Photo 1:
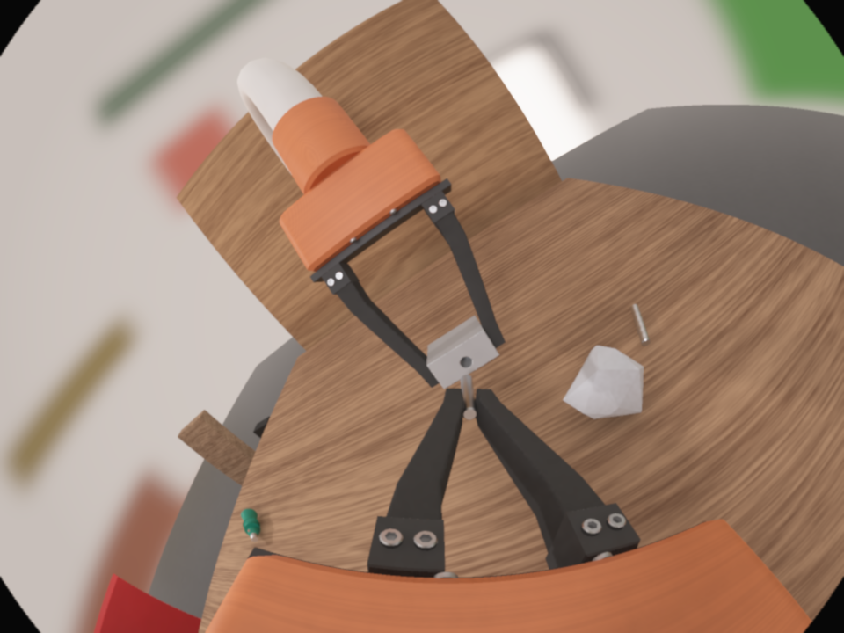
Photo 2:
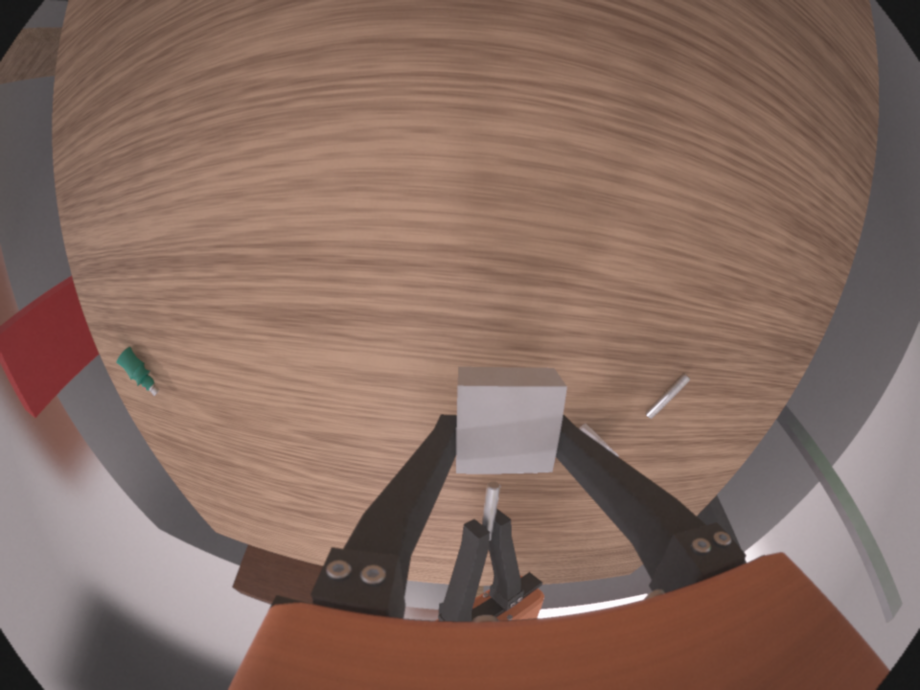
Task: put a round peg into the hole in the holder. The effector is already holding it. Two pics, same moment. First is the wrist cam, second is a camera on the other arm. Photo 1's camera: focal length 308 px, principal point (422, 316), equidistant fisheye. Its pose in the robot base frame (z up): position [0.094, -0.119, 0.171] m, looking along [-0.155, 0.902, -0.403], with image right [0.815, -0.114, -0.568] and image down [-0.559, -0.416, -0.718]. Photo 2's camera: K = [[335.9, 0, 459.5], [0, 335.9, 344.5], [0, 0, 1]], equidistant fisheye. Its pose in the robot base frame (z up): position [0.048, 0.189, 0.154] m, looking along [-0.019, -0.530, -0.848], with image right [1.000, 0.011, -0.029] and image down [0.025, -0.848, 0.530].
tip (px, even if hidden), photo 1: (466, 379)
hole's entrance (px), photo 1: (466, 362)
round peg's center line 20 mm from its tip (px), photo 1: (467, 393)
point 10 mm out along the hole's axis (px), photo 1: (467, 367)
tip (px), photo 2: (493, 484)
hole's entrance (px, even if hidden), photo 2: (504, 457)
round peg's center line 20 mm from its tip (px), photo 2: (489, 510)
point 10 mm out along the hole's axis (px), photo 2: (502, 472)
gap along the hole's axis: 20.3 mm
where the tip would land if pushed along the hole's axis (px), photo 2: (496, 455)
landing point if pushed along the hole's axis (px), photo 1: (463, 367)
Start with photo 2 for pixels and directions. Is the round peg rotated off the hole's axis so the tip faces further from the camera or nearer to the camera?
further
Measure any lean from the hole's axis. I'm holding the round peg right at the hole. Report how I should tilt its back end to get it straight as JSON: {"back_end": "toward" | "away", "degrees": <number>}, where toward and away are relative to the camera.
{"back_end": "away", "degrees": 2}
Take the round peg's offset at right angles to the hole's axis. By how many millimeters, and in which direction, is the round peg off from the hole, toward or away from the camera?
1.6 mm away from the camera
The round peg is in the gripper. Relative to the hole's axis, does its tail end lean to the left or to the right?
left
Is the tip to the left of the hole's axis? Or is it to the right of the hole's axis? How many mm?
4.0 mm left
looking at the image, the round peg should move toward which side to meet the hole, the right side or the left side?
the right side
